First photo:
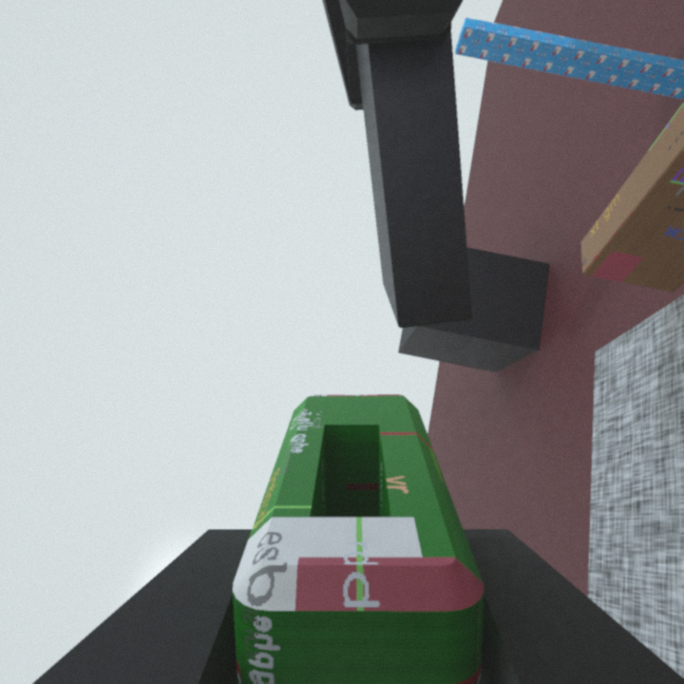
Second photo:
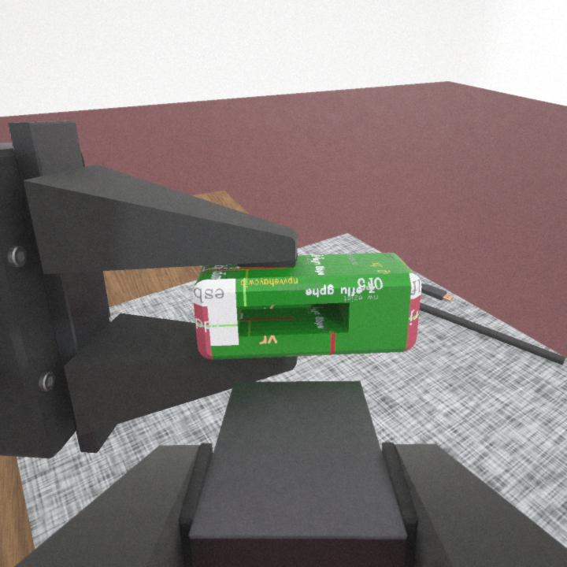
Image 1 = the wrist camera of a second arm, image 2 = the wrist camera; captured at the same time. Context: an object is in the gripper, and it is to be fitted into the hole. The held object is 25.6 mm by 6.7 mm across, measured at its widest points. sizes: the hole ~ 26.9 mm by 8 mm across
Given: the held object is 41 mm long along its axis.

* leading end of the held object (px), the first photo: (418, 299)
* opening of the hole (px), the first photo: (351, 461)
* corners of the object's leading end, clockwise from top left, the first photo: (383, 285), (432, 279), (472, 319), (398, 329)
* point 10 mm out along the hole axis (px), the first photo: (350, 382)
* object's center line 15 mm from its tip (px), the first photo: (405, 161)
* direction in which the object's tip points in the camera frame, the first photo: [0.13, 0.96, 0.25]
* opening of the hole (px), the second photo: (293, 319)
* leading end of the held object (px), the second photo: (297, 395)
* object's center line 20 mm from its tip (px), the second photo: (297, 455)
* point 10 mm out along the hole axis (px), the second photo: (296, 339)
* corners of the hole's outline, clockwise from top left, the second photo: (236, 306), (349, 302), (348, 332), (238, 336)
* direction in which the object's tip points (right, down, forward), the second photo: [0.03, -0.24, 0.97]
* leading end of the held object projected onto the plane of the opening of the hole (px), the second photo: (291, 348)
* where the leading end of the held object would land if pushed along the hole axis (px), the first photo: (416, 463)

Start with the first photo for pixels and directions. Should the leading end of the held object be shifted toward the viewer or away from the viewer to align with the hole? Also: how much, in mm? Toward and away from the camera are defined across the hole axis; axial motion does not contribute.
away, 0.2 mm

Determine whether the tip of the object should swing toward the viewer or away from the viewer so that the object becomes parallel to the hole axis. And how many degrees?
toward, 4°

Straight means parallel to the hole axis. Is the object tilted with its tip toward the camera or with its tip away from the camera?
It's tilted 4° with its tip away from the camera.
